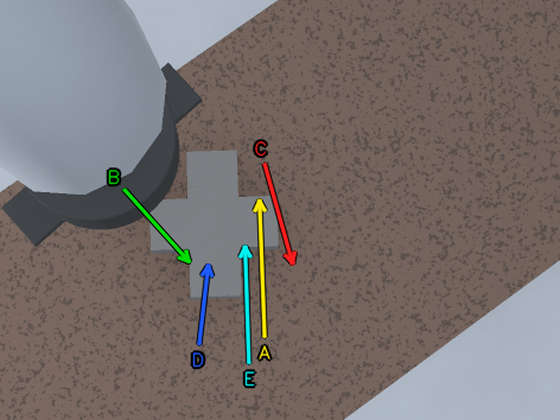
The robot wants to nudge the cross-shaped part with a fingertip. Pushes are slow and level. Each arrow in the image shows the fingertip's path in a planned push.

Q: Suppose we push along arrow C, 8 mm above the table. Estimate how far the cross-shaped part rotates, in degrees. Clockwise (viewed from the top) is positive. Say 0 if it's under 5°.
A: 44
